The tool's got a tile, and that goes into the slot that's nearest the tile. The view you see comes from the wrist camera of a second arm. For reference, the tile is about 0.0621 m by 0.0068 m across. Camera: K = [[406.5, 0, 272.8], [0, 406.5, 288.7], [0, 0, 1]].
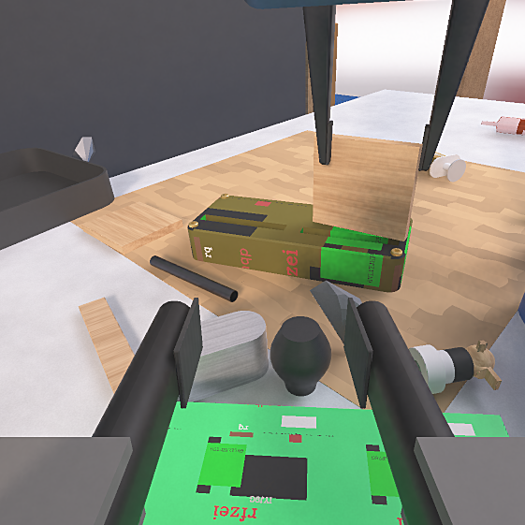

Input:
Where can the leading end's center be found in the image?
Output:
x=358, y=229

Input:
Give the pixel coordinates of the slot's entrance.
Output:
x=348, y=235

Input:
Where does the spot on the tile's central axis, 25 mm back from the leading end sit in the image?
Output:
x=361, y=192

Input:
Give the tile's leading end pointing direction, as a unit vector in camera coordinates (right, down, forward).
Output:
[0.04, 0.81, 0.58]

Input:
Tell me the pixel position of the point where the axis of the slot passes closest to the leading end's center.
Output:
x=348, y=231

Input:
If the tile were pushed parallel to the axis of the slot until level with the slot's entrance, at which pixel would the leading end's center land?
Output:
x=357, y=233

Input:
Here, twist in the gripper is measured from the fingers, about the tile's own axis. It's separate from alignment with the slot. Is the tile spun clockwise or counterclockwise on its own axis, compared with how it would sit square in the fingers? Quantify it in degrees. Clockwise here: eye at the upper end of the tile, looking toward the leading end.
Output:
15 degrees clockwise

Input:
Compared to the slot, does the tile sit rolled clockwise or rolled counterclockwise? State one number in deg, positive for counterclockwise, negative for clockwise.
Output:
-11

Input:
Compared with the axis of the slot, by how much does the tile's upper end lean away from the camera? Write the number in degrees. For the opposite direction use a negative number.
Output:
0

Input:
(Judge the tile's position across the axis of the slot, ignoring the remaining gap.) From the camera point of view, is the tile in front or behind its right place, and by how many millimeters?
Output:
Behind, 4 mm

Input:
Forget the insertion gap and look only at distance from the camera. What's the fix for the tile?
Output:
Move it toward the camera.
